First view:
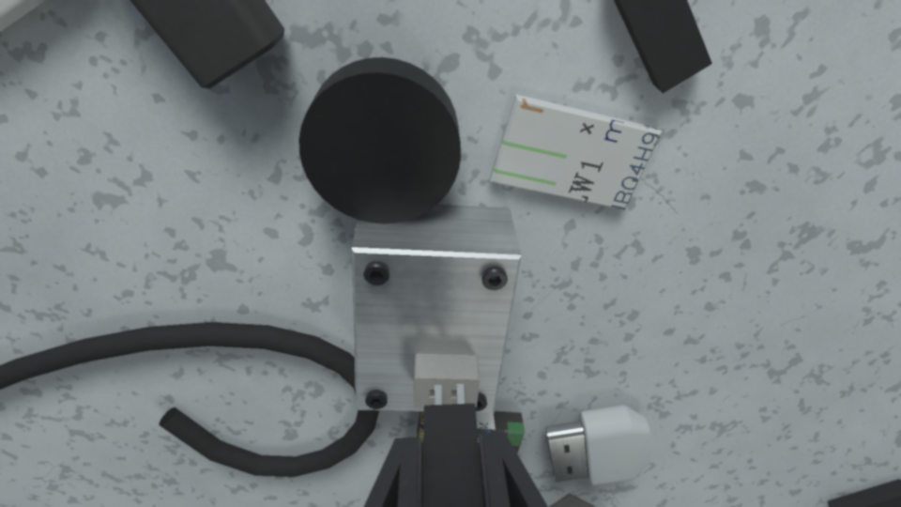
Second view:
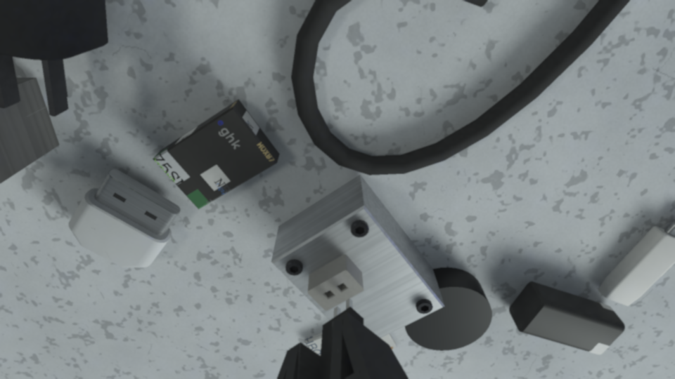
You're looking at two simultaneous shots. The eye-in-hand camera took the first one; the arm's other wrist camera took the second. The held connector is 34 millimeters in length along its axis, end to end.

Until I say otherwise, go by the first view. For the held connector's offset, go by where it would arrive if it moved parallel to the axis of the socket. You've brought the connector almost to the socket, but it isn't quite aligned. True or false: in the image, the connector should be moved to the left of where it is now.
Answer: True

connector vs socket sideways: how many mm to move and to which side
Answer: 0.8 mm, left

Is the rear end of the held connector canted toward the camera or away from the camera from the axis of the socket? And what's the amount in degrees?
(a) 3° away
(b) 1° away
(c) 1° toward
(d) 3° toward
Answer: a

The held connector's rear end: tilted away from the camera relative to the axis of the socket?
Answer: Yes

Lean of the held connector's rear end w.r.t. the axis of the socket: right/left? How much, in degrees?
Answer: 0°

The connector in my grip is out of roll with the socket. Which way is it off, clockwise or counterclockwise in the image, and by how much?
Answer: Counterclockwise, by 6°.

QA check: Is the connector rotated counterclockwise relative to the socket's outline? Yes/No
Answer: Yes

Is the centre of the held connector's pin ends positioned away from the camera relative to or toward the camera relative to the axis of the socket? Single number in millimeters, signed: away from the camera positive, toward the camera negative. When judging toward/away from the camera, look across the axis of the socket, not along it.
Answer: -4.6

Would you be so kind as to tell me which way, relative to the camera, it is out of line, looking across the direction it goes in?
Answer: Toward the camera
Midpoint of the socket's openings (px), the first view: x=446, y=394
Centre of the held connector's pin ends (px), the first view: x=449, y=386
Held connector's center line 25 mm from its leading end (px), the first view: x=452, y=487
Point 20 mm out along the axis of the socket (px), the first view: x=448, y=467
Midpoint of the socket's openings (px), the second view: x=335, y=291
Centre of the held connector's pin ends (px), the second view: x=343, y=304
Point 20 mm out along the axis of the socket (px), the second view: x=335, y=341
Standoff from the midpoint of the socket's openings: 1.9 mm
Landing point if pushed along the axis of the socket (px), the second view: x=343, y=300
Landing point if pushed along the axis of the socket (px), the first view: x=448, y=380
